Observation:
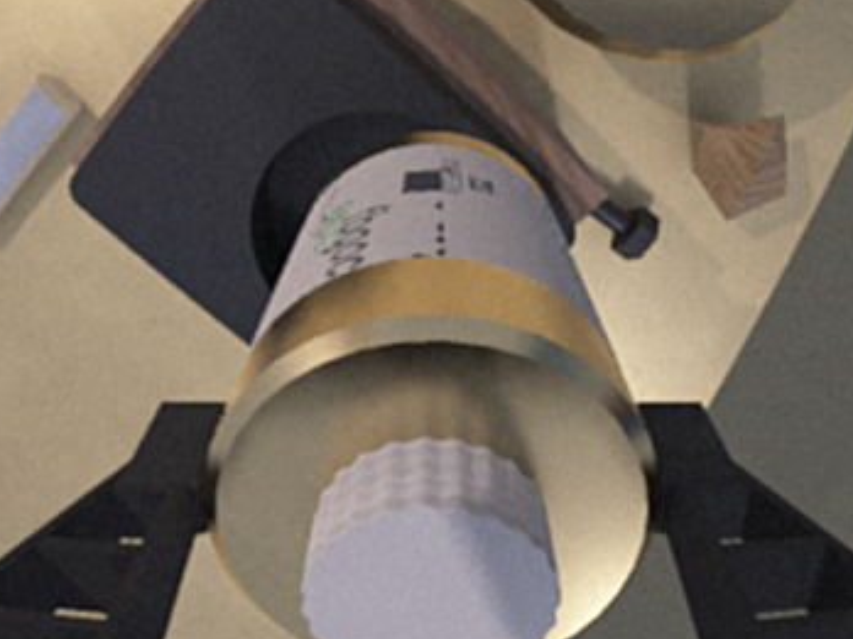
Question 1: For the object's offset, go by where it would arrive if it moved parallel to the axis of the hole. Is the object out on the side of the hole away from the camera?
No
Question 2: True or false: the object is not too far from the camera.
True
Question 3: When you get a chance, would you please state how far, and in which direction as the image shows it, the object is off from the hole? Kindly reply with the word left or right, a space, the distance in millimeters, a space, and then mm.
right 14.1 mm
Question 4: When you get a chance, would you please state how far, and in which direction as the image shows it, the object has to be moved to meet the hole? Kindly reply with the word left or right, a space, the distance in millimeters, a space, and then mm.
left 14.1 mm
